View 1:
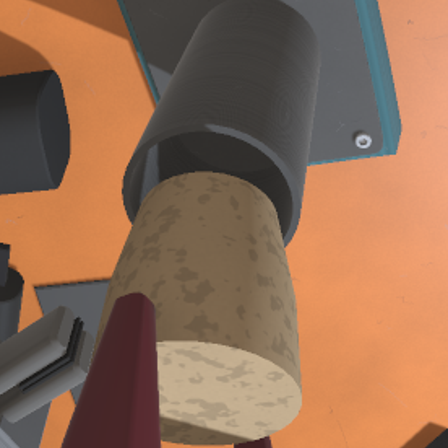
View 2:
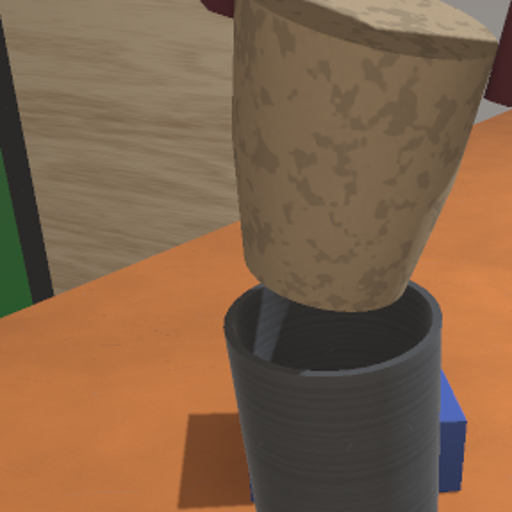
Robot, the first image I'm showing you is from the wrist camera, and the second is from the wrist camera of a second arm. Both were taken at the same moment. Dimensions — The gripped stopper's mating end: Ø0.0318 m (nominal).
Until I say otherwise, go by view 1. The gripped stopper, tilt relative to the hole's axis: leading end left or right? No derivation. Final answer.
Left
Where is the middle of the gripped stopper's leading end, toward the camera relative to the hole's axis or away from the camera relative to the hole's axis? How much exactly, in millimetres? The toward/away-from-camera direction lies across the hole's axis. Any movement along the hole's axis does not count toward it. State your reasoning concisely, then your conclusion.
View 1: leading end at (208, 221), hole at (209, 203)
View 2: leading end at (327, 266), hole at (333, 316)
Let g be the gap along the axis, d the offset away from view 1's camera, and s the offset to the right in view 1
s ≈ 0.7 mm
In view 1 it looks 3.2 mm out along the axis: 0.59 g + 0.8 d = 3.2
In view 2 it looks 7.7 mm out along the axis: 0.87 g - 0.4 d + 0.28 s = 7.7
Solving: g = 7.8 mm, d = -1.8 mm
Answer: 1.8 mm toward
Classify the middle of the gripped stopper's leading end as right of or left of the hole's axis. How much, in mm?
0.7 mm right
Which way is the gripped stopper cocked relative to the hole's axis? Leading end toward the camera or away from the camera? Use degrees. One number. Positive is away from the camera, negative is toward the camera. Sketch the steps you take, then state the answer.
Leading end at (208, 221)
30 mm back along its center line: (196, 362)
If it were straight, that would be at (174, 337)
The difference has a component of 22.0 px away from the camera
At about 4.31 px/mm, that's 22.0 / 4.31 = 5.1 mm
Its tail end leans asin(5.1 / 30) = 10° that way, so its leading end points toward the camera
Answer: -10
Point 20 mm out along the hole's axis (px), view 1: (189, 270)
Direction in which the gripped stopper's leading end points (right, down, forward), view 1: [0.05, -0.86, 0.51]
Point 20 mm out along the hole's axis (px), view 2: (324, 193)
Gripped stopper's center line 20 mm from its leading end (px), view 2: (348, 139)
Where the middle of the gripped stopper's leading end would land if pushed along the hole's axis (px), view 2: (330, 310)
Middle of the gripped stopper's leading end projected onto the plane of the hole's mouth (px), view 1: (215, 197)
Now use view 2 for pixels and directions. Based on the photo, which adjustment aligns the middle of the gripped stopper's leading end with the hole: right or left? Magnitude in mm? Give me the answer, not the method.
0.5 mm right
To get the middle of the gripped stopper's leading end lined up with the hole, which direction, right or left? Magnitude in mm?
0.5 mm right
